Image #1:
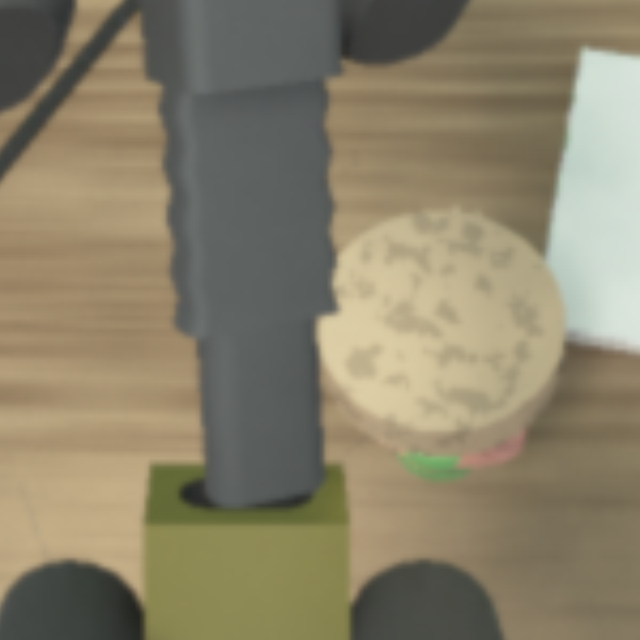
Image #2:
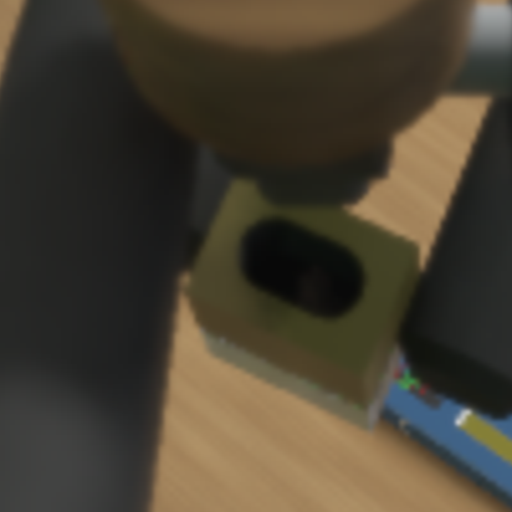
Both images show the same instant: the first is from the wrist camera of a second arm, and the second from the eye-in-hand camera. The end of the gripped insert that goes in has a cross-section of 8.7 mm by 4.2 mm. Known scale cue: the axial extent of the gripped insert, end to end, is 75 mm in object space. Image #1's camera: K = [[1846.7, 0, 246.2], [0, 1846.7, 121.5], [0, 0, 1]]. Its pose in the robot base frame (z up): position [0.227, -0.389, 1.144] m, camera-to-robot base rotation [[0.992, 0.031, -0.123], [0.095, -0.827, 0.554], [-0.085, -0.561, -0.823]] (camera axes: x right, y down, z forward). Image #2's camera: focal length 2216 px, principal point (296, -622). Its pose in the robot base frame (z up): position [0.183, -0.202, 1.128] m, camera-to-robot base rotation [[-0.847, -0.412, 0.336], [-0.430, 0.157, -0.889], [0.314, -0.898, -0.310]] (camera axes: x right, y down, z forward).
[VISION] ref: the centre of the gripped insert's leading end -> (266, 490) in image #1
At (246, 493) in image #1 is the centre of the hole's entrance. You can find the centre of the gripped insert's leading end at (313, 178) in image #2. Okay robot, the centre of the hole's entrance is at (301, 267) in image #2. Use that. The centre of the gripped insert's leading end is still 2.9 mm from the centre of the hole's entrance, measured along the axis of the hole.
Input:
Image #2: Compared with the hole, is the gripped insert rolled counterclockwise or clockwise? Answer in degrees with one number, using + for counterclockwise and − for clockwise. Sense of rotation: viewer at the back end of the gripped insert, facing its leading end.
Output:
23
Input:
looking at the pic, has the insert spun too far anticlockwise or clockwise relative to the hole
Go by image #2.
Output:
anticlockwise
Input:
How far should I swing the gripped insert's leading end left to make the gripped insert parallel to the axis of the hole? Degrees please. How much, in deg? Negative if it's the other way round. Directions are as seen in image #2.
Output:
-1
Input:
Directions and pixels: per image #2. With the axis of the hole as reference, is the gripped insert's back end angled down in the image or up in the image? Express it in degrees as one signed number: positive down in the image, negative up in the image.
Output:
5
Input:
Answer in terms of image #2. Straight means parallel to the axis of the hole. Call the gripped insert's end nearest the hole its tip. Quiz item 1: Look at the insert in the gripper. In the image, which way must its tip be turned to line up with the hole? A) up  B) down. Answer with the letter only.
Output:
B
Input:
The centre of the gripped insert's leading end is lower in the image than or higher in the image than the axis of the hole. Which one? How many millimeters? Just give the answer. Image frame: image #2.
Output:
higher, 6 mm
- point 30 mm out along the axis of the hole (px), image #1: (246, 90)
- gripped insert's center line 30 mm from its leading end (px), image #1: (241, 62)
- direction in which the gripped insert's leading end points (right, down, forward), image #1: [0.06, 0.98, 0.18]
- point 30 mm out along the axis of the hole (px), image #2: (276, 154)
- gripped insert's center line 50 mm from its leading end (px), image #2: (294, 10)
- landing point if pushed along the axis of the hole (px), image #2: (314, 188)
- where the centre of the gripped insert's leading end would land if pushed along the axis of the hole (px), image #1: (266, 527)
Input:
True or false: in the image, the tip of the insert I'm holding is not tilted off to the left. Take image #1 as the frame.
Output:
True
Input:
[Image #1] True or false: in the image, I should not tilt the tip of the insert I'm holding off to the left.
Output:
False
